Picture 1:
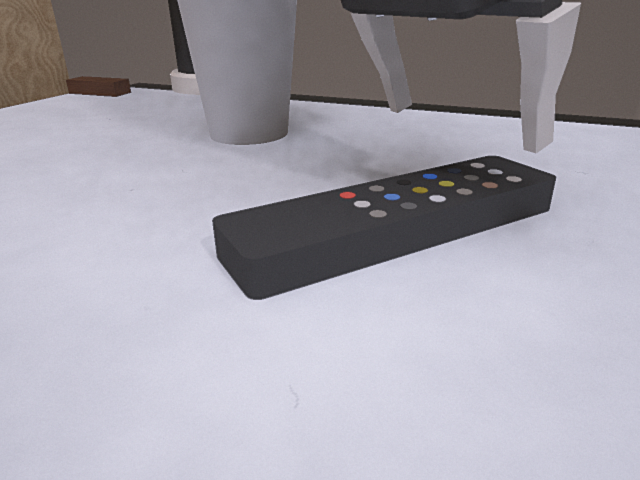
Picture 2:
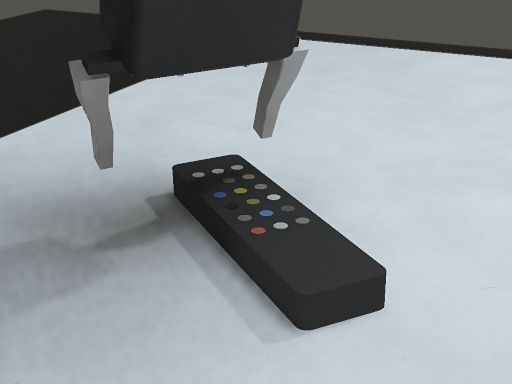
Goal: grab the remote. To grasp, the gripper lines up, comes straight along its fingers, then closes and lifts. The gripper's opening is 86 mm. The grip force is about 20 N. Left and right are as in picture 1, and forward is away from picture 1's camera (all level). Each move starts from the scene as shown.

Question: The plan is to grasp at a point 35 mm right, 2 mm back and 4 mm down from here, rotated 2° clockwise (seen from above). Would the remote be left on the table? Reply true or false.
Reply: true

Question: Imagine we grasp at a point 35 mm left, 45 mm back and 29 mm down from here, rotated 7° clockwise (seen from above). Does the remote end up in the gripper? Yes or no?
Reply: Yes

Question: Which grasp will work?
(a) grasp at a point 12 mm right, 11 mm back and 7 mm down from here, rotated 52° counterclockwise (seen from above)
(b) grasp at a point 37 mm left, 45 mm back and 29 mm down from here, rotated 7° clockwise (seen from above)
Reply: (b)
